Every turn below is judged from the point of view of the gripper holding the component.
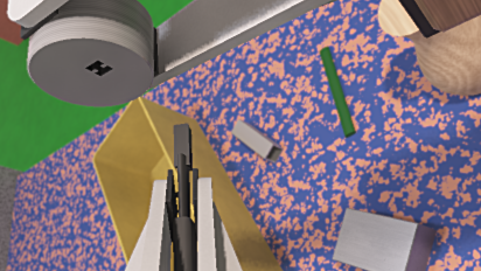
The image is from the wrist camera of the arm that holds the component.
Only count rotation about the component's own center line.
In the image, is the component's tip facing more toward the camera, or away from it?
Away
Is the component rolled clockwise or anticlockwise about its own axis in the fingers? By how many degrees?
Anticlockwise, 9 degrees
